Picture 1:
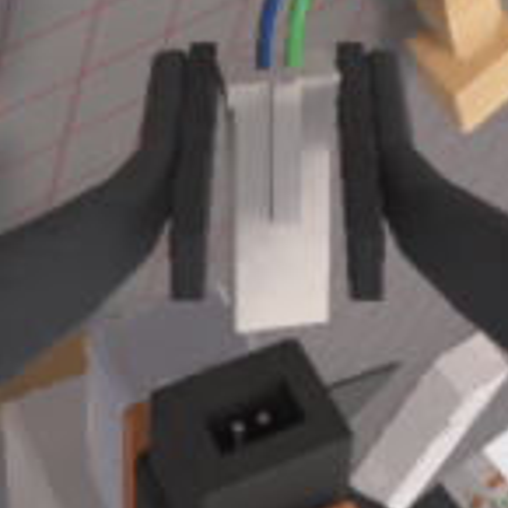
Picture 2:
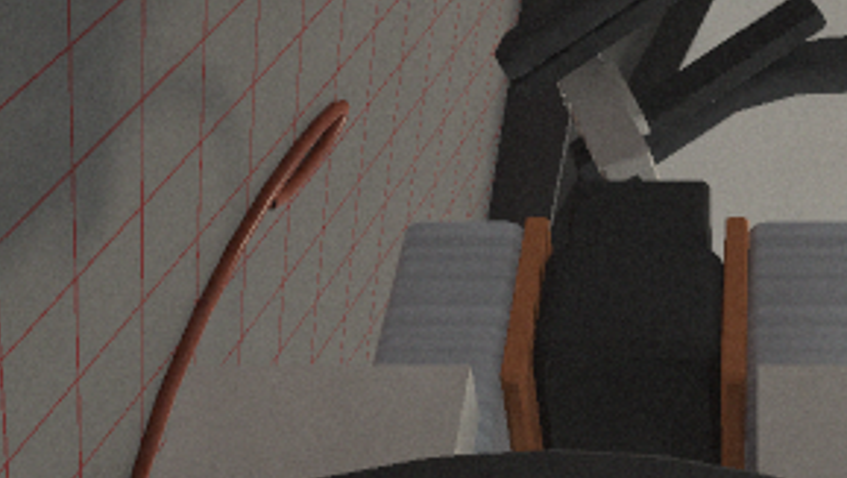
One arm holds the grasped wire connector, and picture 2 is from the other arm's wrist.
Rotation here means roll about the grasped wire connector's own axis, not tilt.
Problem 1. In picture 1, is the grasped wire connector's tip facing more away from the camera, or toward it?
Away
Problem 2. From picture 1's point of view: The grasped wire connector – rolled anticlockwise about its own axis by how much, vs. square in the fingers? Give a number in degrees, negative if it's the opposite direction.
+12
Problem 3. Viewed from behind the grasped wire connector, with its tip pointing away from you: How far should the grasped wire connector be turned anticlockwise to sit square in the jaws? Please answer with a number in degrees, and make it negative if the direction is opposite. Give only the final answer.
-12
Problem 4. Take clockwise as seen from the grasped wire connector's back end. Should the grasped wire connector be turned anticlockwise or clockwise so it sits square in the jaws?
Clockwise
